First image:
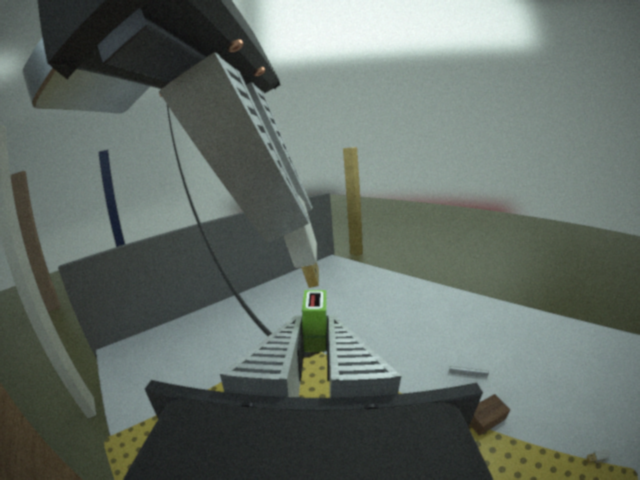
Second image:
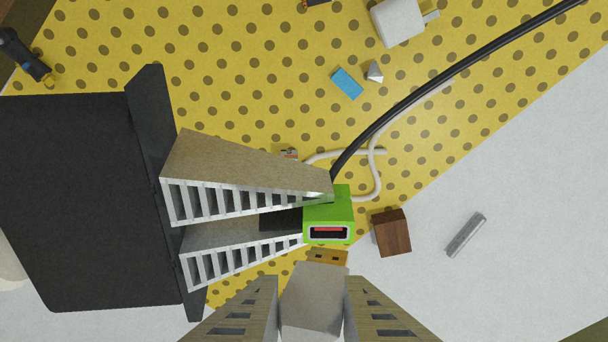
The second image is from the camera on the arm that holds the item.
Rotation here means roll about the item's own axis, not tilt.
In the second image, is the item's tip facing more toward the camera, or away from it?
away

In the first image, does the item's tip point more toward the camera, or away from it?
away

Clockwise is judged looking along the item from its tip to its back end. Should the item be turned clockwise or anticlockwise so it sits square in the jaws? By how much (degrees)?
1° clockwise
